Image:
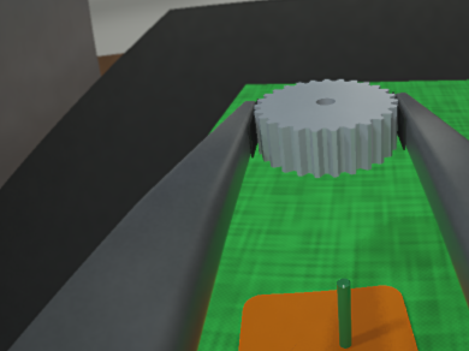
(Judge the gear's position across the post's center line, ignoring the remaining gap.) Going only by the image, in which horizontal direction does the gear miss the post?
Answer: Leftward

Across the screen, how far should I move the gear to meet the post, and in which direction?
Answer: 3.3 mm to the right
